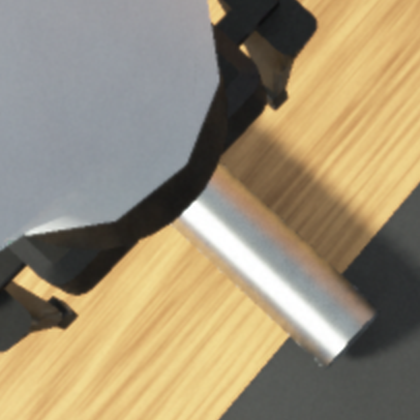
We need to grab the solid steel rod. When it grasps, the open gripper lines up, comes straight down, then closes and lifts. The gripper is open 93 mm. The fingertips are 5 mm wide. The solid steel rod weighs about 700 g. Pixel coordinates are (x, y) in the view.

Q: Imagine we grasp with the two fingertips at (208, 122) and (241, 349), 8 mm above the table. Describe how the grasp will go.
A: It swings in the fingers, since they grip too far from its center of mass.
